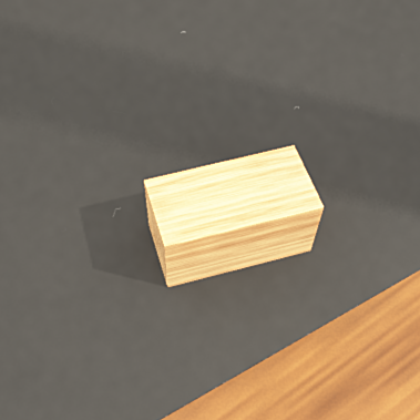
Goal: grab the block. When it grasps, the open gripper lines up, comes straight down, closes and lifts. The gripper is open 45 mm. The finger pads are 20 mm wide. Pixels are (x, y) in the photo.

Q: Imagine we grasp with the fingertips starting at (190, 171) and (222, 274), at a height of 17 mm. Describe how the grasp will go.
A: It's held firmly, and lifts cleanly.
